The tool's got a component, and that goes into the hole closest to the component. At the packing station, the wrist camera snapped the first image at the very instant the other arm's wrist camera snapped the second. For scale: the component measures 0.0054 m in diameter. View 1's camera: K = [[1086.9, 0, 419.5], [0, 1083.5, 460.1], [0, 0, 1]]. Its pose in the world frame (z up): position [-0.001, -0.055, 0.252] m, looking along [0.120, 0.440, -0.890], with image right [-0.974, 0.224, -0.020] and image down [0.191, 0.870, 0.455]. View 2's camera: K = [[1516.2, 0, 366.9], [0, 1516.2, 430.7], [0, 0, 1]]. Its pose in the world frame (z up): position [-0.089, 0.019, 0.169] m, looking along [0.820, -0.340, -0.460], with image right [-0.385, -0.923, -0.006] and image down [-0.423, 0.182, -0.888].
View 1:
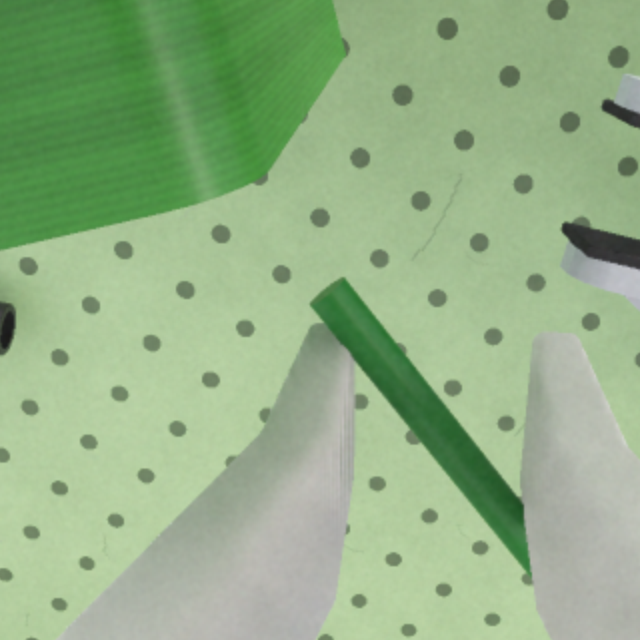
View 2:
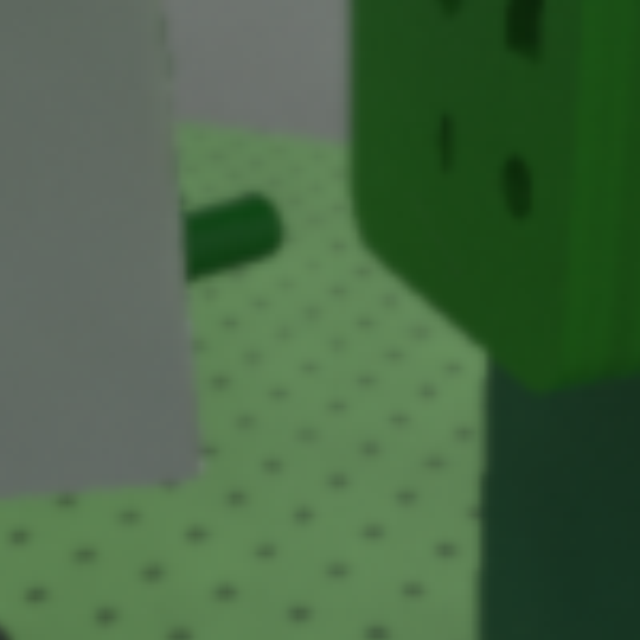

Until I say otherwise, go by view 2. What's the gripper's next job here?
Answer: Swing the component's rear end 6° up in the image and 23° farther from the camera, pivoting on its tip. Shift the component 2 mm farther from the camera. Then guide it straight in.
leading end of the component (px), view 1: x=326, y=291
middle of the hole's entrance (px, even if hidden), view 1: x=254, y=88
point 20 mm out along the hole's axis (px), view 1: x=303, y=260
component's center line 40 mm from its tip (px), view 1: x=517, y=529
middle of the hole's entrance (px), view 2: x=517, y=187
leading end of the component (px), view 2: x=260, y=225
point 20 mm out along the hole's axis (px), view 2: x=301, y=218
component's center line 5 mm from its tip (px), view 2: x=214, y=239
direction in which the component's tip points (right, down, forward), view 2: [0.69, -0.30, 0.66]
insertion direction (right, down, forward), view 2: [0.92, -0.18, 0.34]
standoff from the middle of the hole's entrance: 24 mm
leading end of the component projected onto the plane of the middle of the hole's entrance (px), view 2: x=526, y=187
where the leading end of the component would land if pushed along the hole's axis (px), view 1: x=269, y=85
